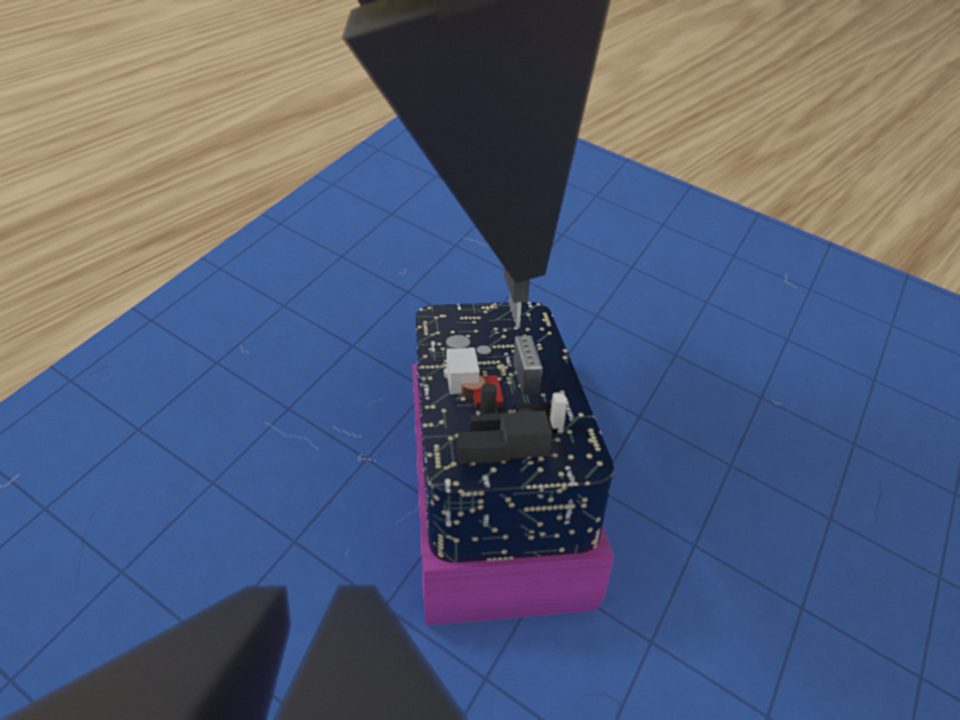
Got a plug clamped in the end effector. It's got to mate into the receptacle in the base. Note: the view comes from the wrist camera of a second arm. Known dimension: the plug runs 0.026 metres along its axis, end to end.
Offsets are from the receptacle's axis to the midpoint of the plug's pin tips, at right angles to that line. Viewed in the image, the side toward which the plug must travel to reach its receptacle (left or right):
Right

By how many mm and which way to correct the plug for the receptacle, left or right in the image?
4 mm right

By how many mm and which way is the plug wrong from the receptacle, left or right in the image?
4 mm left

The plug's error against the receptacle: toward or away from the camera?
Toward
